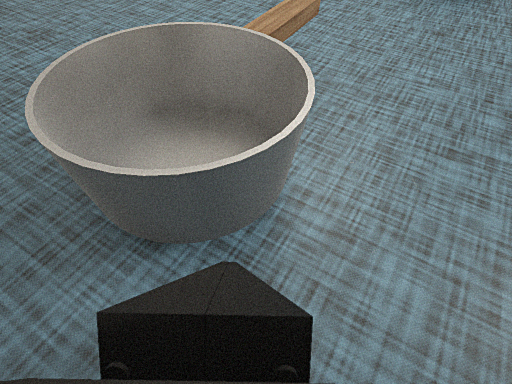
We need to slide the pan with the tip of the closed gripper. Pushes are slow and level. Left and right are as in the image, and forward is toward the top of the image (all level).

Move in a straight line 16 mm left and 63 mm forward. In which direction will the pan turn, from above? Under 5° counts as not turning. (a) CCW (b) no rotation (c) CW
b
